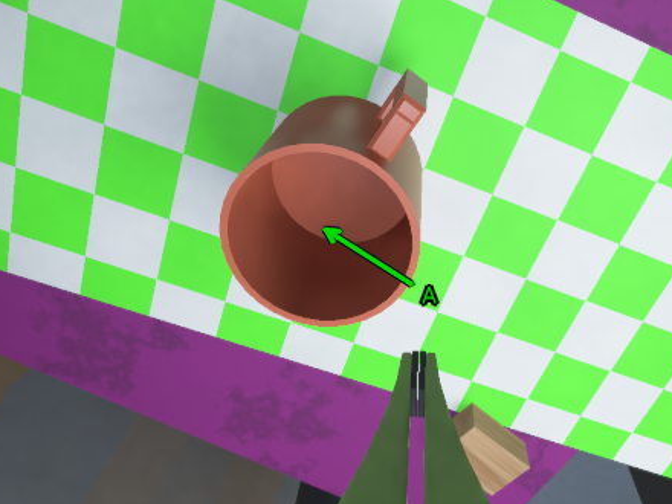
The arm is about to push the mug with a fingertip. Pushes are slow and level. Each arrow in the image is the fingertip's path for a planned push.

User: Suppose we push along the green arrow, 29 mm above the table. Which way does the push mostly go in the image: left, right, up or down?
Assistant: left

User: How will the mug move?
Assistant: It slides, and turns clockwise by about 40° (seen from above).
